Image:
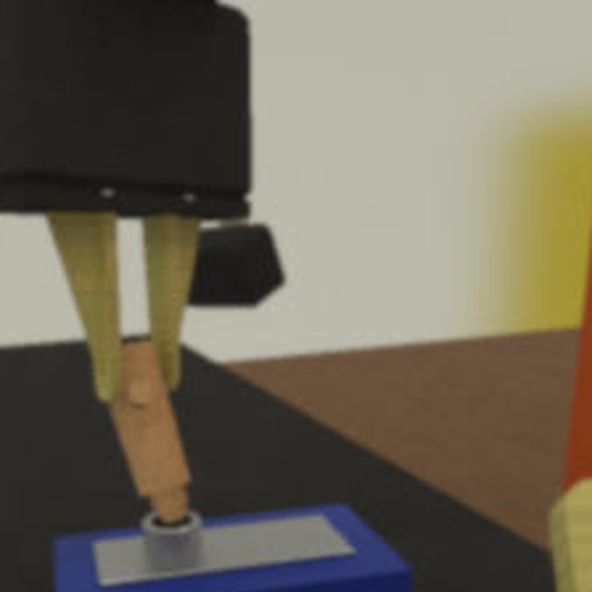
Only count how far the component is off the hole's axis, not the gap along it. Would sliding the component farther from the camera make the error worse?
No

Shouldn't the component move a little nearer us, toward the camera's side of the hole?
No

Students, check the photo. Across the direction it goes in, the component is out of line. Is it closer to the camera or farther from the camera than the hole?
Closer

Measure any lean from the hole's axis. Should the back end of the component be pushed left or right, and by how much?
Right, 14°

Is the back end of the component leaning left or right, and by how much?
Left, 14°

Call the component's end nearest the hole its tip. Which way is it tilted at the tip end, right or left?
right

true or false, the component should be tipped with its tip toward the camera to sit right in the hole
false

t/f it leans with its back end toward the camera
false

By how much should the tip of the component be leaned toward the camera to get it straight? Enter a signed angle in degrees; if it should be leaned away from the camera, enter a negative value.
-20°
